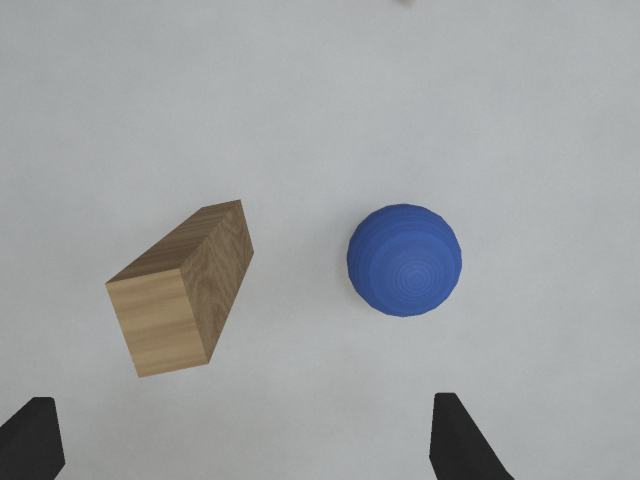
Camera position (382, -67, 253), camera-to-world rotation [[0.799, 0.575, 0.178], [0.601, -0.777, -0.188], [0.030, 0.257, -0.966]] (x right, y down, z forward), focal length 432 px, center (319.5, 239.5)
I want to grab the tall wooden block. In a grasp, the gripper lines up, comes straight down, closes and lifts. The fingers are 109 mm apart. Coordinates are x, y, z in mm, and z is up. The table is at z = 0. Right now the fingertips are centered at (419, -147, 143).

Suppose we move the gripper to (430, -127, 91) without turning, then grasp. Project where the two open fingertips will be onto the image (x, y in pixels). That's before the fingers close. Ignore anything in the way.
(179, 321) and (446, 320)

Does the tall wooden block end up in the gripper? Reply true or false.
false
